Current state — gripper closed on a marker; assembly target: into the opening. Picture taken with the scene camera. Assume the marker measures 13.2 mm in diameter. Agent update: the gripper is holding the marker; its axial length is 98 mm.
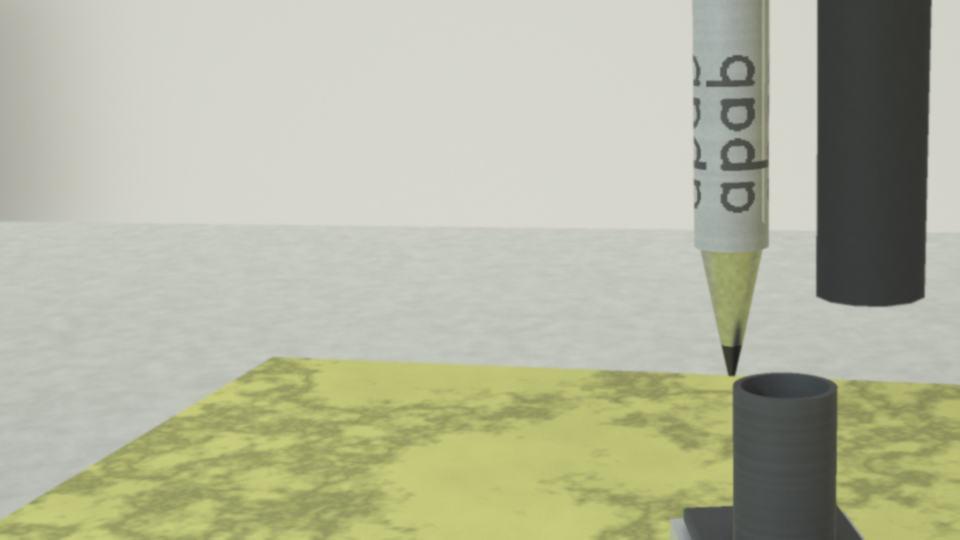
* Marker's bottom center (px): (731, 375)
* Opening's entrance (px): (784, 386)
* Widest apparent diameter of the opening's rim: 89 px
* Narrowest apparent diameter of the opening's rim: 24 px
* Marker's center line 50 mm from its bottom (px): (730, 100)
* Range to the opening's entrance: 26.0 cm
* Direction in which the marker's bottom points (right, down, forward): [0.04, 0.98, 0.19]
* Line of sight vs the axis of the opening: 74°
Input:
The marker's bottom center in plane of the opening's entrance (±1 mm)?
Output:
Yes
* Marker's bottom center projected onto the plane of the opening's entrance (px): (731, 376)
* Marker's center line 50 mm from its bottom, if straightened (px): (730, 100)
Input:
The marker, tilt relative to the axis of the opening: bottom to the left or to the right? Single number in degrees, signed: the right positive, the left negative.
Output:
0
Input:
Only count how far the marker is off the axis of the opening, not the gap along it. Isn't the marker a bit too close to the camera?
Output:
No
